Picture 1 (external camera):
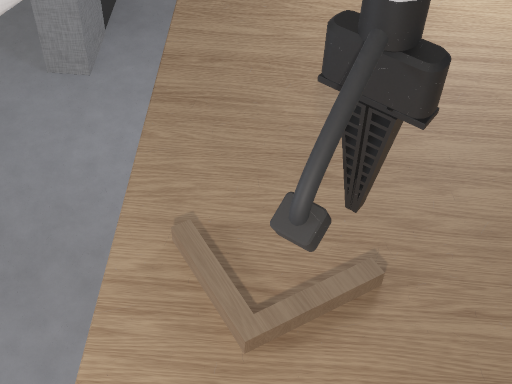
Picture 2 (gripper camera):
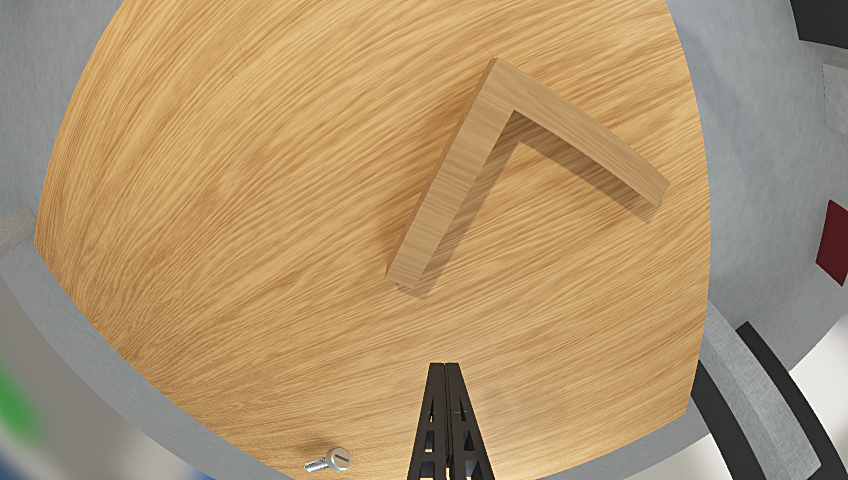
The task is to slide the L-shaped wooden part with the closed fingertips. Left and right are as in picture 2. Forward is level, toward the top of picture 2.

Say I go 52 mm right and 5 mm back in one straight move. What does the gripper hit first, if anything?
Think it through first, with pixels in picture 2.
Path of the gripper's tip: (443, 372) to (559, 371)
Height above the table: 123 mm to 123 mm
Nothing is in the way.
Answer: Nothing
